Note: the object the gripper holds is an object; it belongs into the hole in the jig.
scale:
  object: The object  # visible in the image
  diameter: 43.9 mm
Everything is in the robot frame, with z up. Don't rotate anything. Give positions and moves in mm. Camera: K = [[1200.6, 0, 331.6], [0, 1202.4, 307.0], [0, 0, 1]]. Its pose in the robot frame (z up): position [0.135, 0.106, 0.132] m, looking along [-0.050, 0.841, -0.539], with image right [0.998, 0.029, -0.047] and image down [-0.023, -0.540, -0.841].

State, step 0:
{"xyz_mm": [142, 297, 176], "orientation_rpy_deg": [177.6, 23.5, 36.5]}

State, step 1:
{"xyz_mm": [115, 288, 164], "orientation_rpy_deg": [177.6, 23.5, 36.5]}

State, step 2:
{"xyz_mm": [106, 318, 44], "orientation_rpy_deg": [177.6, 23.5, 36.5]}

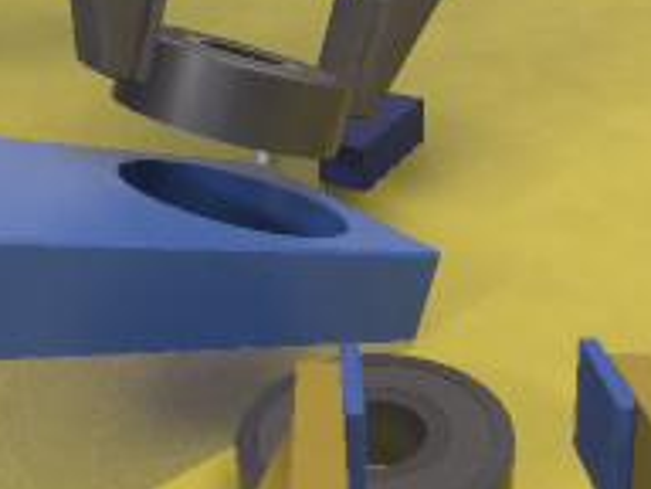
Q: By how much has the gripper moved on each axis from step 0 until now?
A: [-36, 21, -132]
